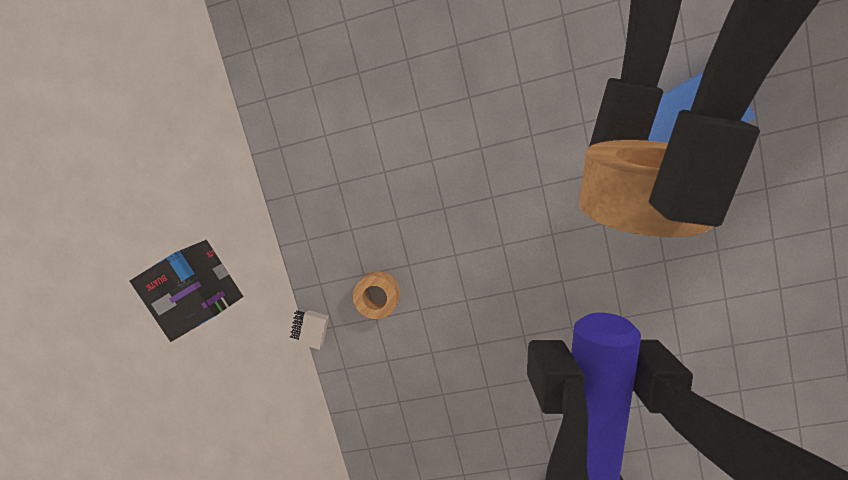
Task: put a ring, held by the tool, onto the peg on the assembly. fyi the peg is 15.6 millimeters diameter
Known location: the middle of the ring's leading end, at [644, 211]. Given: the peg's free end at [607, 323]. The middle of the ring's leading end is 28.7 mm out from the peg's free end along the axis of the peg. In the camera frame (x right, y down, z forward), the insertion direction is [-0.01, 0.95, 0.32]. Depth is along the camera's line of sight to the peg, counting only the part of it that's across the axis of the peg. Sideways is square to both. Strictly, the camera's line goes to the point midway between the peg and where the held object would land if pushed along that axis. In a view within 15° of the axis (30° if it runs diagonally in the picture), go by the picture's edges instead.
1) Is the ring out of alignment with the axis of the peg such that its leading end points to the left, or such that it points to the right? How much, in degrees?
left, 2 deg

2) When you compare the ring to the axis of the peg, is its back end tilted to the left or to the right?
right

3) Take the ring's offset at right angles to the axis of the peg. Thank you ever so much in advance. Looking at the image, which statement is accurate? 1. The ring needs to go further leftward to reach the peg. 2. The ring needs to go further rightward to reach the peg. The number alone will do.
1

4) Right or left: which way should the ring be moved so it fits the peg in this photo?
left

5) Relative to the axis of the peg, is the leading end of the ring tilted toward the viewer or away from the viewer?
away

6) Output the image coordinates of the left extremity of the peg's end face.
[582, 319]

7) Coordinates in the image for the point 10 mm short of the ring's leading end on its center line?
[652, 168]

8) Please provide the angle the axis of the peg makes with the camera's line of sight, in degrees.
64 deg

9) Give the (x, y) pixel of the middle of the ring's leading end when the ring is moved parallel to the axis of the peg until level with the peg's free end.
[628, 325]

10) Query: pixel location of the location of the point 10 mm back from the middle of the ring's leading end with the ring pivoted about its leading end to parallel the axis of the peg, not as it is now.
[650, 166]
